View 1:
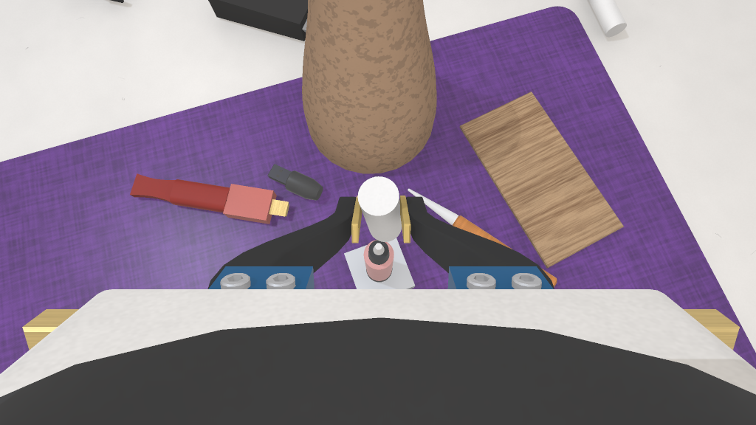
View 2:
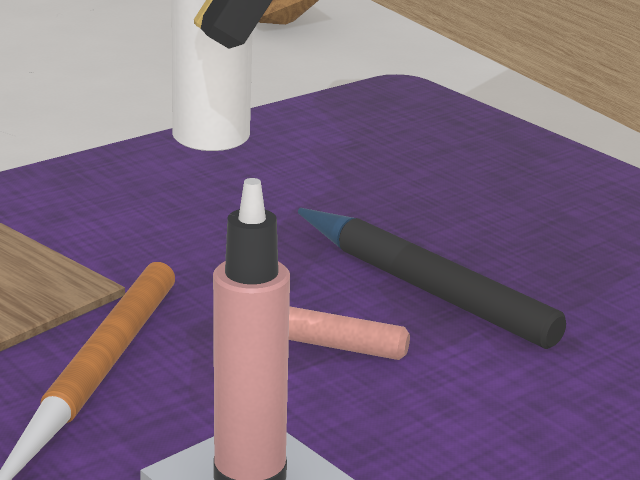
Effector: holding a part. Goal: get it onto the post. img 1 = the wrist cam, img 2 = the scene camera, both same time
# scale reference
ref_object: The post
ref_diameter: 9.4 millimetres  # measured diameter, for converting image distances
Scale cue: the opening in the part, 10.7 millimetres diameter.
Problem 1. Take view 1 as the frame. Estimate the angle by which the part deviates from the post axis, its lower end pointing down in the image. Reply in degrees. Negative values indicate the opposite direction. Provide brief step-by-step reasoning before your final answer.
Lower end at [385, 226]
30 mm back along its center line: [380, 203]
If it were straight, that would be at [386, 203]
The difference has a component of 0.3 px up in the image
At about 2.92 px/mm, that's 0.3 / 2.92 = 0.1 mm
Its upper end leans asin(0.1 / 30) = 0° that way
Final answer: 0
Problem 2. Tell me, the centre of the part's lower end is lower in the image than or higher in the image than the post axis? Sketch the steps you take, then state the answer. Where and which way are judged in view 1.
Lower end at [385, 226], post at [378, 246]
Gap along the axis ≈ 8.3 mm
Pushed straight on, it lands at [385, 231]
Its miss has a component of 15.4 px up in the image
Scale that way ≈ 2.4 px/mm
Offset = 15.4 / 2.4 = 6.4 mm
Final answer: higher
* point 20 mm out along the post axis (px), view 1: [378, 235]
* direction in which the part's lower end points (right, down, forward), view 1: [0.07, 0.28, 0.96]
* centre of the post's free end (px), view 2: [252, 181]
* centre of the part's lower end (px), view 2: [211, 134]
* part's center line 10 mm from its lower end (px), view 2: [211, 79]
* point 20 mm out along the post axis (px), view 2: [253, 69]
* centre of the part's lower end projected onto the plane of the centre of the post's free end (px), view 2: [211, 179]
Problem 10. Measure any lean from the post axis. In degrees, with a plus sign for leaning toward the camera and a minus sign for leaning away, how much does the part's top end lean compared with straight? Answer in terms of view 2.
+4°
